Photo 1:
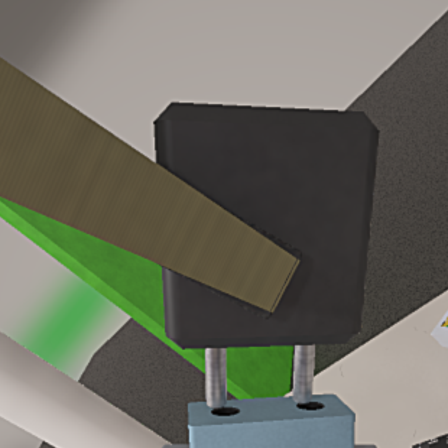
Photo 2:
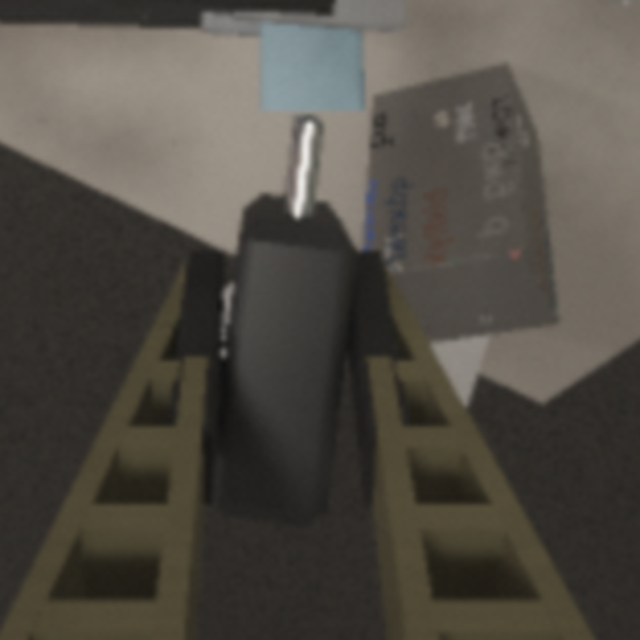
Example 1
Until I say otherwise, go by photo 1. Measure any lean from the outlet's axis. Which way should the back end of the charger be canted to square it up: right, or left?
It should be canted left.

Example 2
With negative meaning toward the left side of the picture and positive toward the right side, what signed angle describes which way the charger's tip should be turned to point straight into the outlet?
+1.8°

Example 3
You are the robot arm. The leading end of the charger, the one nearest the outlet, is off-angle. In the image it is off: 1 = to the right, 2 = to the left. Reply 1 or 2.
2

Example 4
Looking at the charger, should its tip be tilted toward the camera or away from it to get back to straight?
toward

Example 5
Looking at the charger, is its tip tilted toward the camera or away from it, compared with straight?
away

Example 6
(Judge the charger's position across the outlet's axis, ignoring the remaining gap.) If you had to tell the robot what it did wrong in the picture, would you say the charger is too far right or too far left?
I'd say it's too far left.

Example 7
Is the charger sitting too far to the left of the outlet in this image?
Yes

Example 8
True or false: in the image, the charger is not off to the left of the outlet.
False
